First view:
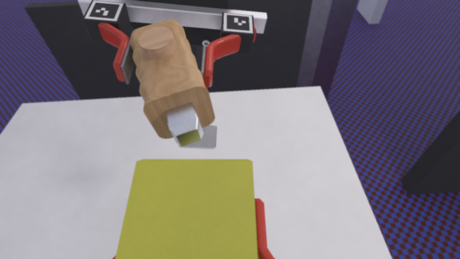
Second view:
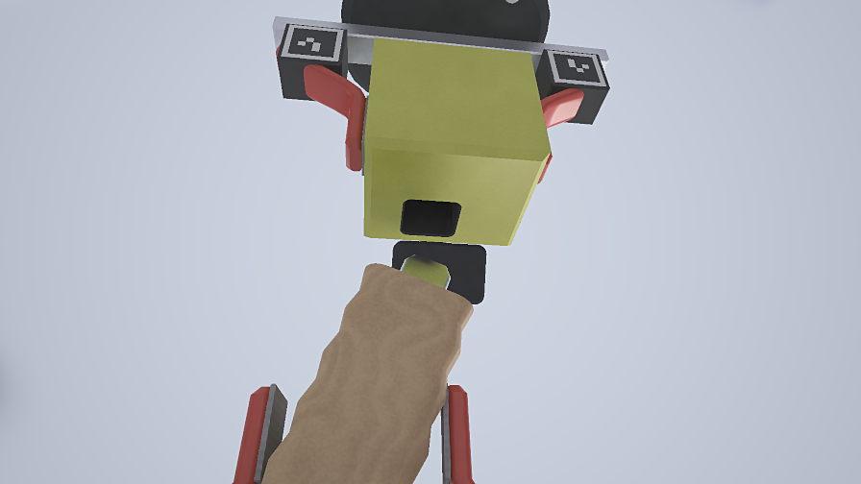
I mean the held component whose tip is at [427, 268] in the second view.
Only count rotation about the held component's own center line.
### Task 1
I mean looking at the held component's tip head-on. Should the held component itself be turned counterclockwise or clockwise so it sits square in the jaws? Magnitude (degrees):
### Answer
clockwise, 12°
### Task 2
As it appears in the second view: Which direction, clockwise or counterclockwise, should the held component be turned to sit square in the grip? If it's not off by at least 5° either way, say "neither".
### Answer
counterclockwise
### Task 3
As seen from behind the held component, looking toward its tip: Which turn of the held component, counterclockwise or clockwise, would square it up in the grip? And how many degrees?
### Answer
counterclockwise, 12°
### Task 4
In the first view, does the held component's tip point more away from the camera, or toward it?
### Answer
toward
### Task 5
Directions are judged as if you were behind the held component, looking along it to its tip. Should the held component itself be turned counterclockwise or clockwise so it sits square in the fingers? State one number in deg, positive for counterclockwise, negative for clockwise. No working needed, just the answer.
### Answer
+12
